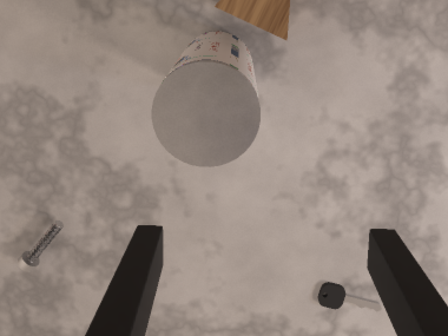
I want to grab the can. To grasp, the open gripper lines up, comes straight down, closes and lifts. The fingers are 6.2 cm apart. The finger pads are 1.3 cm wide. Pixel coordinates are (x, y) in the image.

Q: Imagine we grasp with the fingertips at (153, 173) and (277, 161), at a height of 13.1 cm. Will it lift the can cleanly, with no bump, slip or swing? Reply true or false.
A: false
